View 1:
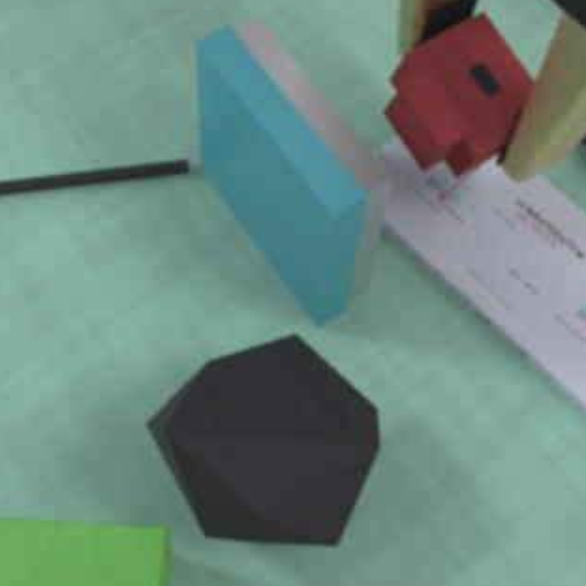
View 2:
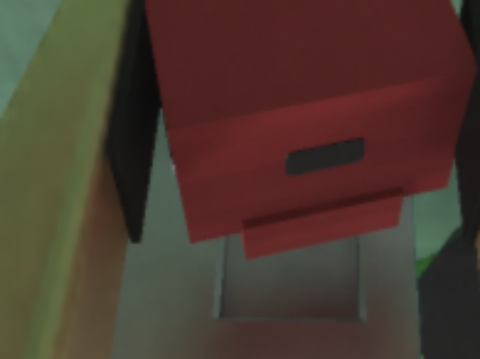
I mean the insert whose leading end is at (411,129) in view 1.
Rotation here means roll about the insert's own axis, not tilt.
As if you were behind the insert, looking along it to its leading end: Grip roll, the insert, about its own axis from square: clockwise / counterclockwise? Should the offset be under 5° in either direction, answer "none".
counterclockwise
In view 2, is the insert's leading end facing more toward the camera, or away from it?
away
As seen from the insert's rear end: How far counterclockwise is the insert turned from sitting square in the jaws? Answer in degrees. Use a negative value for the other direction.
14
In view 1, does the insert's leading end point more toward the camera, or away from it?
toward
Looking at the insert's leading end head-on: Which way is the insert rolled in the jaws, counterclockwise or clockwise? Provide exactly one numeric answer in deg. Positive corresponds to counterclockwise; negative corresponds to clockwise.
-14
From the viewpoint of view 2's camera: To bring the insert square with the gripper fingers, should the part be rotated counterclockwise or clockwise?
clockwise
